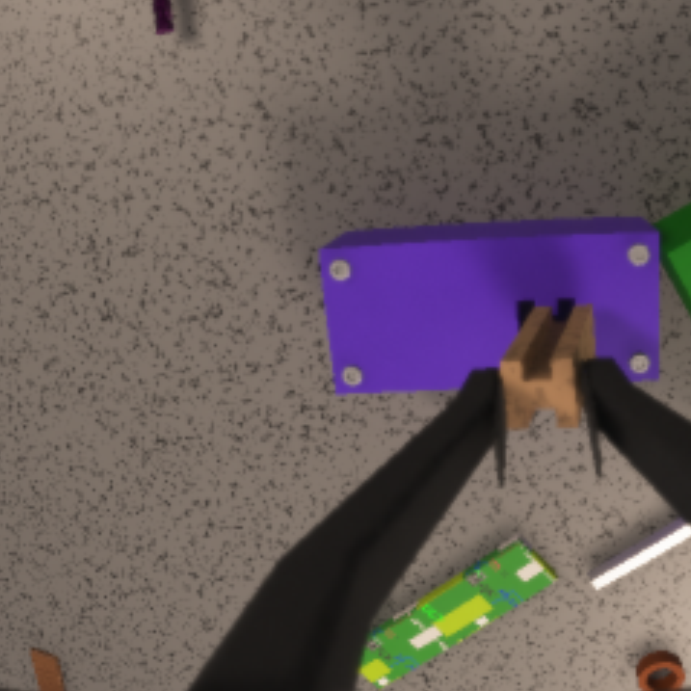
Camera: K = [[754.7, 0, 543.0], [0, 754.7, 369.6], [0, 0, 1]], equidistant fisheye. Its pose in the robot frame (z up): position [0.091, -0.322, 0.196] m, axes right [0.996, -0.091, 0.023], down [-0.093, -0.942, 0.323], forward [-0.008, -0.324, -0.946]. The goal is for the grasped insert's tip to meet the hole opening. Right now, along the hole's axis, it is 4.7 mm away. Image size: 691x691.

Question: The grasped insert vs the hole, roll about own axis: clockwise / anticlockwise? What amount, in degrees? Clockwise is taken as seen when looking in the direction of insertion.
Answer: anticlockwise, 3°
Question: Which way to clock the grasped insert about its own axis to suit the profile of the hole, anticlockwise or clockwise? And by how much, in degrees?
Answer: clockwise, 3°
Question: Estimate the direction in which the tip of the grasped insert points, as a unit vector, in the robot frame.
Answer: [0.17, -0.01, -0.98]
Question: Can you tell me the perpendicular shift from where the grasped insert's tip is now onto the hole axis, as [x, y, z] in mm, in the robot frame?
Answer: [-4.6, 0.5, 0.0]
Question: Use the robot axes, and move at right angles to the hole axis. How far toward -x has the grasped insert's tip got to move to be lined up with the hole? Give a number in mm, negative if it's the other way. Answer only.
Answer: 4.6
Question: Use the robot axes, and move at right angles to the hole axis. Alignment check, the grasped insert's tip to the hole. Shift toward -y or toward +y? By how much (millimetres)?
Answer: +y, 0.5 mm
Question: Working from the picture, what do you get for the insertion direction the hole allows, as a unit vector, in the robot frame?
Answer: [0.00, 0.00, -1.00]
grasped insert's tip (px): (565, 333)
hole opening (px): (547, 328)
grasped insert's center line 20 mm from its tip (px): (555, 357)
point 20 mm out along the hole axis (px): (549, 351)
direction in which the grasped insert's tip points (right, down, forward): [0.15, -0.33, 0.93]
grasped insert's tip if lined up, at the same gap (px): (547, 333)
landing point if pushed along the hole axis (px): (565, 328)
